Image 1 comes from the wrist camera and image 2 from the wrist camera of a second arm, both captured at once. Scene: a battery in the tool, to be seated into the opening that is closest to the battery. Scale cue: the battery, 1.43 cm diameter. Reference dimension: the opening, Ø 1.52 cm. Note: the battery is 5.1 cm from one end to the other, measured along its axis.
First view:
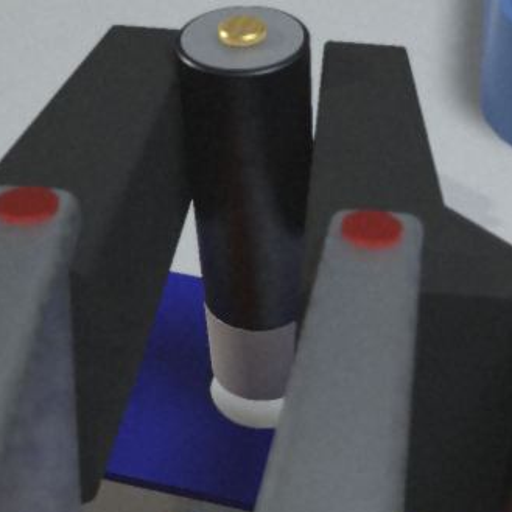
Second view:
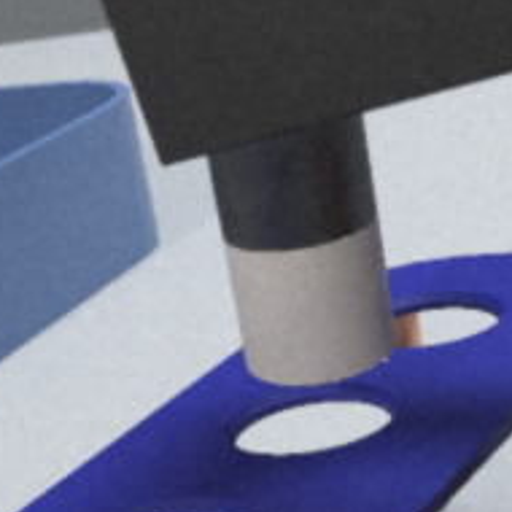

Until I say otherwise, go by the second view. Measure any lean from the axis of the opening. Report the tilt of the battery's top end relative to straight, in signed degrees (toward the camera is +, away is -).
+4°

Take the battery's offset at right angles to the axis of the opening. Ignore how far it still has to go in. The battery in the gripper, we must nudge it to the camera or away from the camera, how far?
Away from the camera, 1 mm.

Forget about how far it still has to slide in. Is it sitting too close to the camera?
Yes

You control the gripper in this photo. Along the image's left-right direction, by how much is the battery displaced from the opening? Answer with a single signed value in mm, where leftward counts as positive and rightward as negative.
-2 mm

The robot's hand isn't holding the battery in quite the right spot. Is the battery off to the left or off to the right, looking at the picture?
It's off to the right.

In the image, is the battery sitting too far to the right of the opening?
Yes
